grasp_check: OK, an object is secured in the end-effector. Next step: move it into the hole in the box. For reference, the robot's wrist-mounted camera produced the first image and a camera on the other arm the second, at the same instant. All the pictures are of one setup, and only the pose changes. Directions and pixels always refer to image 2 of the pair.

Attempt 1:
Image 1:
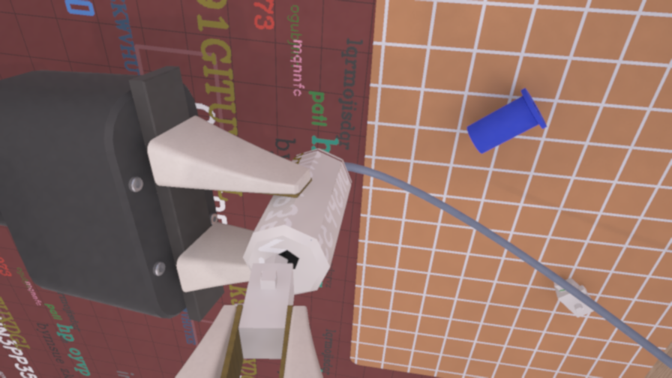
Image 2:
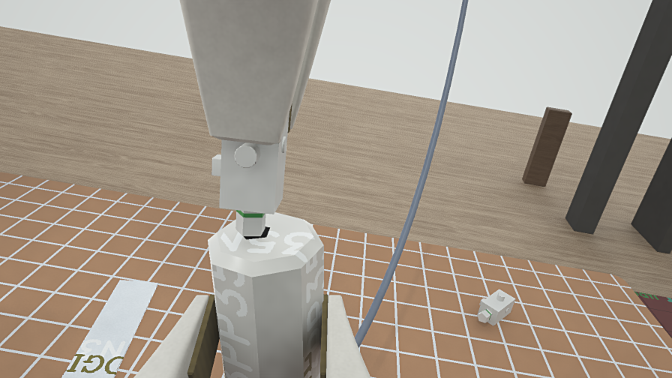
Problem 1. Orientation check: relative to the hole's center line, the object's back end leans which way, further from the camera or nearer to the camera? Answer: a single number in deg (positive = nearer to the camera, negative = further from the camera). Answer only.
-7
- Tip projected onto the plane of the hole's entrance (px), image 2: (251, 238)
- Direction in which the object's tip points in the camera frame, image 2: [-0.11, 0.95, 0.28]
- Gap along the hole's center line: 1.6 mm

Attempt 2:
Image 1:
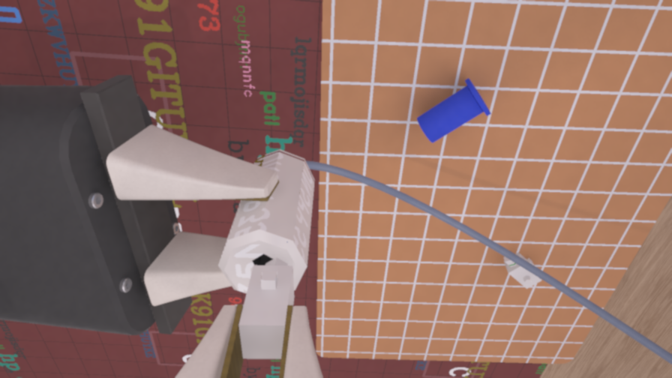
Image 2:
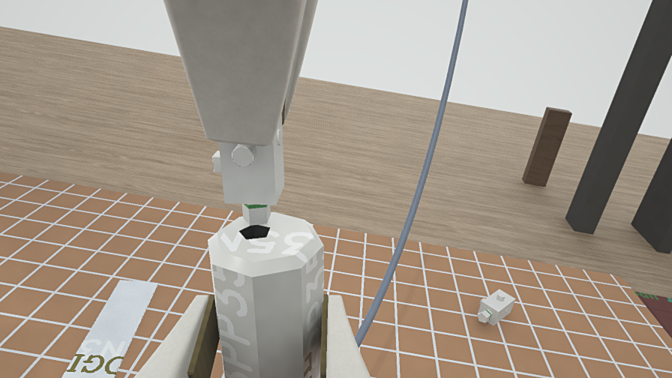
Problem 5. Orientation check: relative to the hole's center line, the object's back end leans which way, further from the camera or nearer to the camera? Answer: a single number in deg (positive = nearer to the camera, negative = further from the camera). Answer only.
0
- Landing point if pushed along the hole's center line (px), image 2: (257, 223)
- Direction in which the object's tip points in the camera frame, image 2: [-0.01, 0.91, 0.42]
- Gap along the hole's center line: 1.2 mm

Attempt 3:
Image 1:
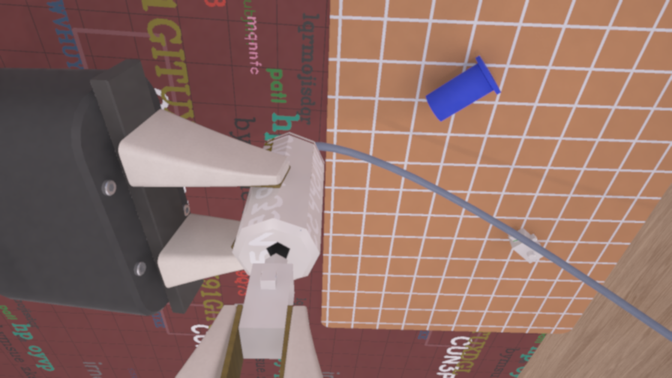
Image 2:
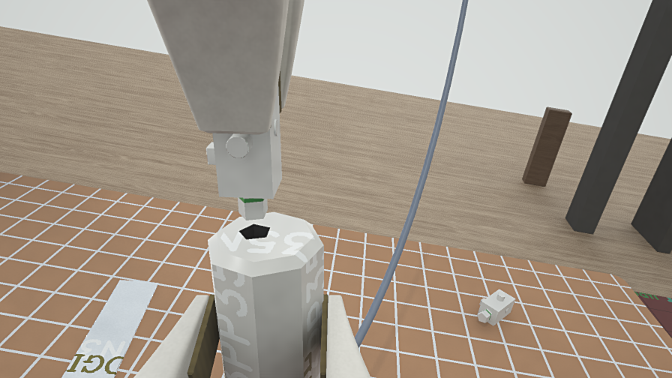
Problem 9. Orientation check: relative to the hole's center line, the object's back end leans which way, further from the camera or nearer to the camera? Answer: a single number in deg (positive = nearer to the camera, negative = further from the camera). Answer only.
0
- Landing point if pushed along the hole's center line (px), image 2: (255, 231)
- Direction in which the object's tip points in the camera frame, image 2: [-0.01, 0.91, 0.42]
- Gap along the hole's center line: 4.5 mm
